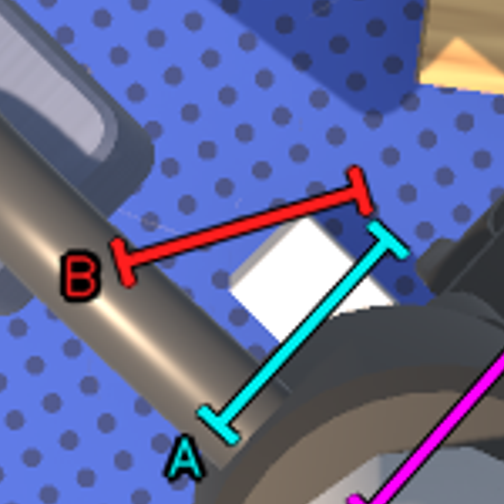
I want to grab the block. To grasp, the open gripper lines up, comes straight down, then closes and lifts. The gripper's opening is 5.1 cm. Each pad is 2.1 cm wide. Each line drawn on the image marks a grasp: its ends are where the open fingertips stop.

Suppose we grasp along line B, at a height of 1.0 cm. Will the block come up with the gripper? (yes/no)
no
